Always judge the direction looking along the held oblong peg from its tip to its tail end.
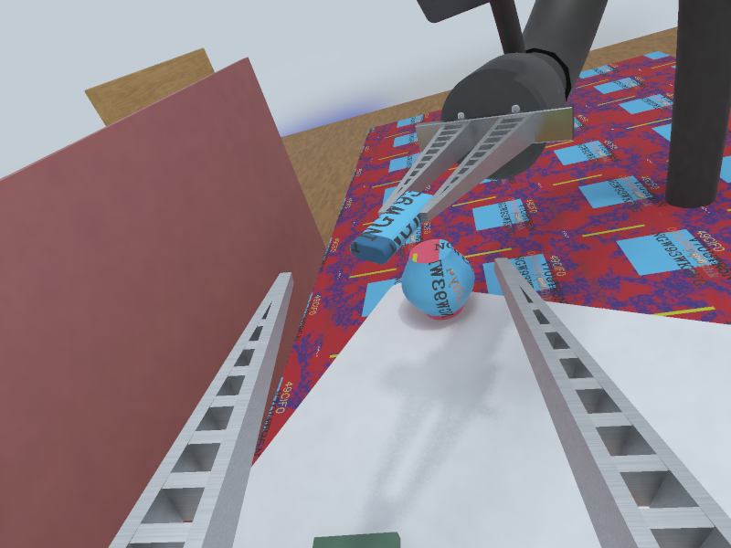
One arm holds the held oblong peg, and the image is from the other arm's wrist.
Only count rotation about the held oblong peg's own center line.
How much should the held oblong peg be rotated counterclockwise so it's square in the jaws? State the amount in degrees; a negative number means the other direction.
11
